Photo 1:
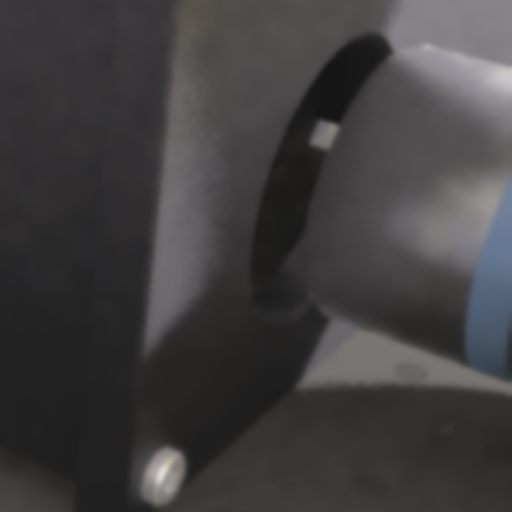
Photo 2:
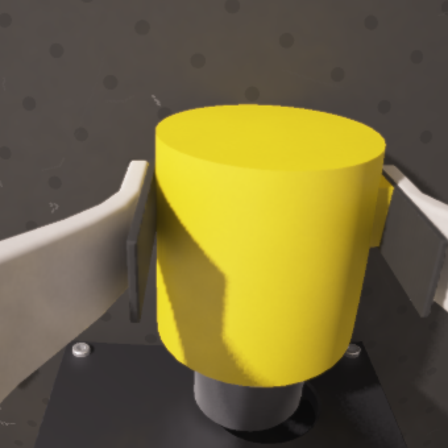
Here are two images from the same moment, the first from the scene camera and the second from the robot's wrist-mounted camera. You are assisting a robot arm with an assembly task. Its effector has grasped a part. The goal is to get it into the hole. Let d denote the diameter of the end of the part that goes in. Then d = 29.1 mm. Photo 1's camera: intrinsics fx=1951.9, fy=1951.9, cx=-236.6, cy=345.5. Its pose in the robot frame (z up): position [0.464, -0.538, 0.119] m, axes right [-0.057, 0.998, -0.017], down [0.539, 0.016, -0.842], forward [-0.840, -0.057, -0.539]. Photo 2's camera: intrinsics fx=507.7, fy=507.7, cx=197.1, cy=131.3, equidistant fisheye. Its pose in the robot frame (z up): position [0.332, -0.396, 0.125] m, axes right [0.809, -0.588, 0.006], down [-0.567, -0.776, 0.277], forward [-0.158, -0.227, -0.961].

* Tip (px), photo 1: (369, 180)
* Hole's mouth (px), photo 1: (327, 182)
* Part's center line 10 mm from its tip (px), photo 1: (462, 209)
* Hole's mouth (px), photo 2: (266, 402)
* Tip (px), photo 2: (247, 394)
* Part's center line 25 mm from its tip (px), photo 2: (254, 324)
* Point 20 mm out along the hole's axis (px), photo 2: (273, 349)
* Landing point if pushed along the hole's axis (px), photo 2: (246, 399)
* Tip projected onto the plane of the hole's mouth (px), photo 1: (349, 174)
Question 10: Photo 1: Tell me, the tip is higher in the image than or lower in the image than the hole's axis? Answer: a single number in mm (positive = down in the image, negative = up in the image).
-1.4
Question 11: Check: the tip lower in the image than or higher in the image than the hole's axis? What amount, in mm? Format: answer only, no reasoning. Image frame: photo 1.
1.4 mm higher
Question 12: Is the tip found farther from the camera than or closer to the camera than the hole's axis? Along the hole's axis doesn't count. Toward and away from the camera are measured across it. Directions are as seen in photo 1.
Farther
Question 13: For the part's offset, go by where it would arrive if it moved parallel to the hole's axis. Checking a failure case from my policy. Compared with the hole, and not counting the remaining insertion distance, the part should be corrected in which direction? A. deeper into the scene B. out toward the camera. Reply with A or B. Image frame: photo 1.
B
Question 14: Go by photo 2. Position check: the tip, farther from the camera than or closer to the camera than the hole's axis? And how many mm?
0.3 mm farther
